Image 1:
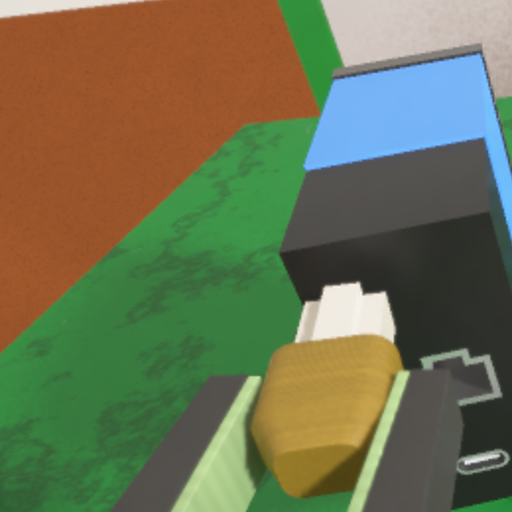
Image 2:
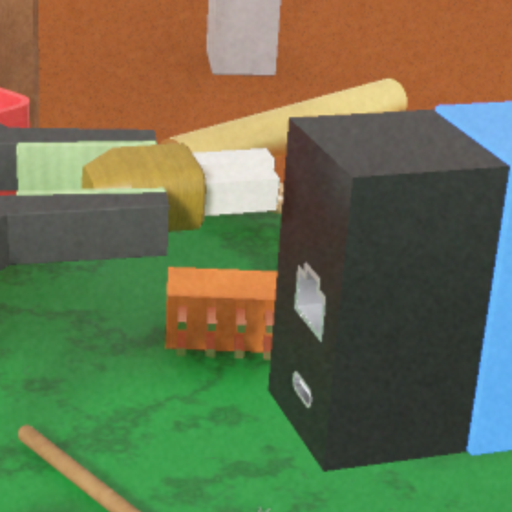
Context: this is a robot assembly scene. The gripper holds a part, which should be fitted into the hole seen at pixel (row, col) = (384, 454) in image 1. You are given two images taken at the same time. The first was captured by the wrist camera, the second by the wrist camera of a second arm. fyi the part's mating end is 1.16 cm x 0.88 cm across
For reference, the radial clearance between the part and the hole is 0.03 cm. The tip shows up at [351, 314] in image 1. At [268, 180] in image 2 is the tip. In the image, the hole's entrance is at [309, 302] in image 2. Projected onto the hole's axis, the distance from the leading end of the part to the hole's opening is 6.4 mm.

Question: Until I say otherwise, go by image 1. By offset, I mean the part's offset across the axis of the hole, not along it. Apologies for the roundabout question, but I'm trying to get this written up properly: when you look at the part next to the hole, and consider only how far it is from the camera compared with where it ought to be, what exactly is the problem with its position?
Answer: It's too close to the camera
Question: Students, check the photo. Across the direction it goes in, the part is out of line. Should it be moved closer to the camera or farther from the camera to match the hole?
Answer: Farther
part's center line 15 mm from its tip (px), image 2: [193, 185]
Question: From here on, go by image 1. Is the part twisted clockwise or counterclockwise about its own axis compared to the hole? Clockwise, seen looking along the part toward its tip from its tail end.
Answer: clockwise
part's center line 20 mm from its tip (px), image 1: [336, 394]
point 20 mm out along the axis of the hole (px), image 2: [210, 312]
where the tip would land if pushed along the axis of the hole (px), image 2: [300, 178]
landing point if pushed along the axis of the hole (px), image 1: [355, 293]
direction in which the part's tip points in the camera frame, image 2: [0.95, -0.09, 0.29]
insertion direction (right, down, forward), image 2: [0.95, -0.09, 0.29]
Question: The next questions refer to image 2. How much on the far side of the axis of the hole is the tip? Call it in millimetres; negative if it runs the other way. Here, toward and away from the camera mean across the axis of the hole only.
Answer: 0
